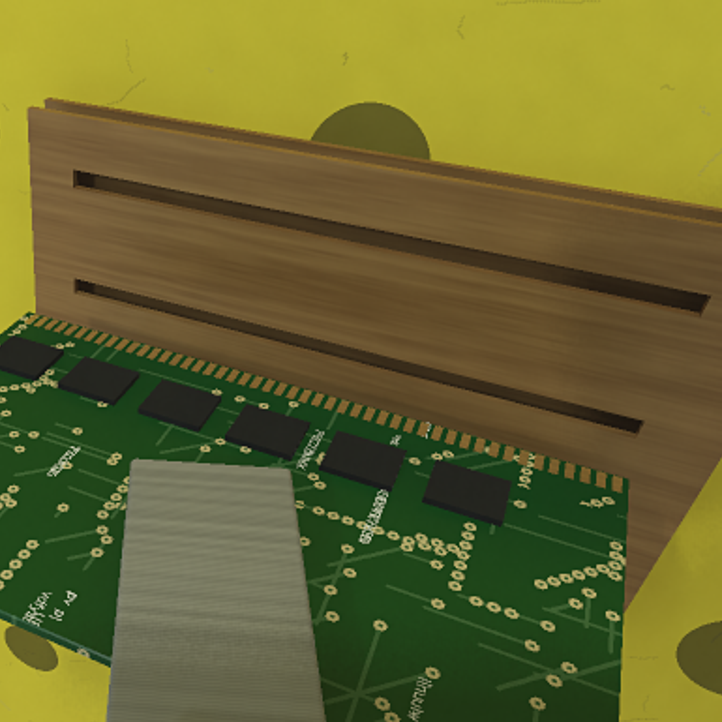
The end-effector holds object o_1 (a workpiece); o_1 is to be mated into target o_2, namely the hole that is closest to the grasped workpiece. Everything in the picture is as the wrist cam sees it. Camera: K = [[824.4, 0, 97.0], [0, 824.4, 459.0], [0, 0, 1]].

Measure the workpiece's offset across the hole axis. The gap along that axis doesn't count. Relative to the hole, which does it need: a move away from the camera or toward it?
away
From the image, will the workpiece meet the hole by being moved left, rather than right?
No
